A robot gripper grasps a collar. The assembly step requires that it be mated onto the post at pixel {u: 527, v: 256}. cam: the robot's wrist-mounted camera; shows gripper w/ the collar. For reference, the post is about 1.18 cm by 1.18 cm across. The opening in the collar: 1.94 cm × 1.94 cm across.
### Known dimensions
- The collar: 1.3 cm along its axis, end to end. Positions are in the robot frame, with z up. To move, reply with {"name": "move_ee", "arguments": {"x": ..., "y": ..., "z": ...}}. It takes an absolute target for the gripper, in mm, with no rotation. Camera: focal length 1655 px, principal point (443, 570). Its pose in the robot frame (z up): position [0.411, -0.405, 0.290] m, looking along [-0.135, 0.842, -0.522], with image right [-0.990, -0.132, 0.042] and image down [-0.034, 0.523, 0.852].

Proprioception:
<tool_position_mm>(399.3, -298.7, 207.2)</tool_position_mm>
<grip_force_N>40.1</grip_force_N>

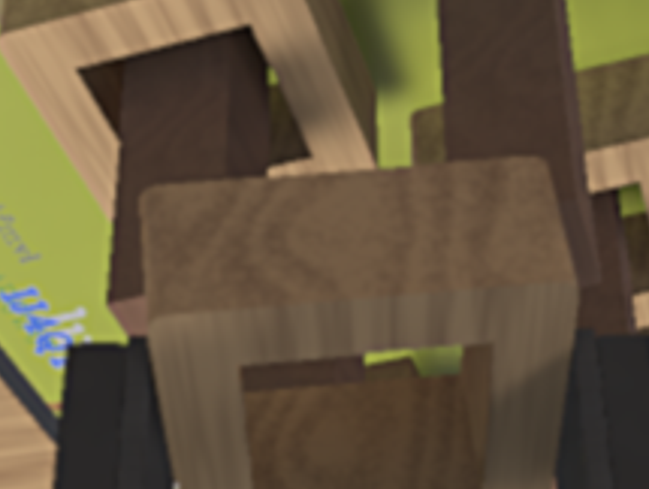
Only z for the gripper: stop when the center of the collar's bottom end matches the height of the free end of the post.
{"name": "move_ee", "arguments": {"x": 399.3, "y": -298.7, "z": 194.2}}
